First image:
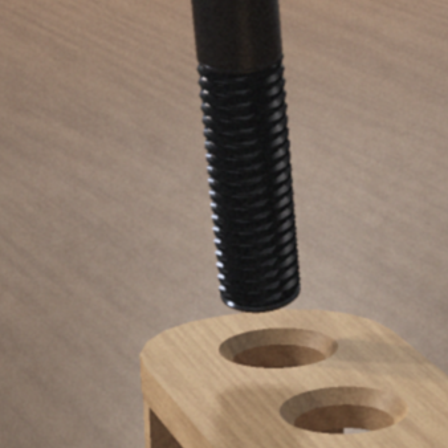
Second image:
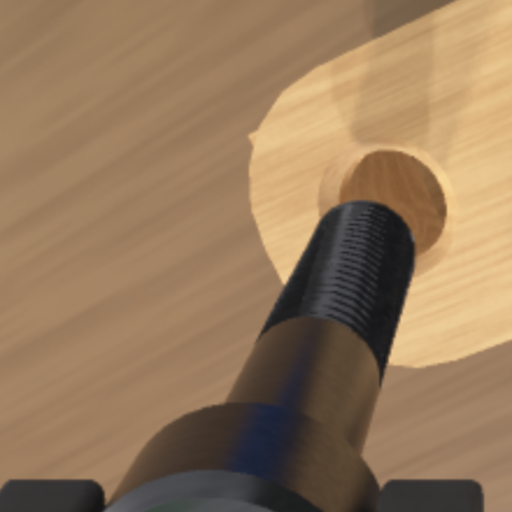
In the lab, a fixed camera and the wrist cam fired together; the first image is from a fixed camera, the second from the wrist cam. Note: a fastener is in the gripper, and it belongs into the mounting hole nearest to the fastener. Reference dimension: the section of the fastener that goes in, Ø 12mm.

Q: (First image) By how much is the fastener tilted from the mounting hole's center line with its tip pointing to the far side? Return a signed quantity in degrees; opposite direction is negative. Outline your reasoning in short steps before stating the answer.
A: If it were straight, the fastener would be seen about 72° from end-on
It's seen about 59° from end-on
Its tail end leans 72 - 59 = 13° to the near side, so its tip points to the far side
Final answer: 13
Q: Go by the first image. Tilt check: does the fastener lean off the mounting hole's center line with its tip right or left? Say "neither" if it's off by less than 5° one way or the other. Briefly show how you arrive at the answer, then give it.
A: Tip at (260, 293)
30 mm back along its center line: (244, 105)
If it were straight, that would be at (256, 89)
The difference has a component of 12.1 px left
At about 7.29 px/mm, that's 12.1 / 7.29 = 1.7 mm
Its tail end leans asin(1.7 / 30) = 3° that way, so its tip points right
Final answer: neither
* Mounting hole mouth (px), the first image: (278, 347)
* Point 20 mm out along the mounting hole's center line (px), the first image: (276, 215)
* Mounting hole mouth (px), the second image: (387, 210)
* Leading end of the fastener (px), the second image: (365, 248)
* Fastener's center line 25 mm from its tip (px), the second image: (333, 327)
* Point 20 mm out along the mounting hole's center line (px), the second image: (325, 255)
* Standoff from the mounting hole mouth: 8.3 mm
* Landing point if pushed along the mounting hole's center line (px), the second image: (389, 230)
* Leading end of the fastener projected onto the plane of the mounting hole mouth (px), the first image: (261, 347)
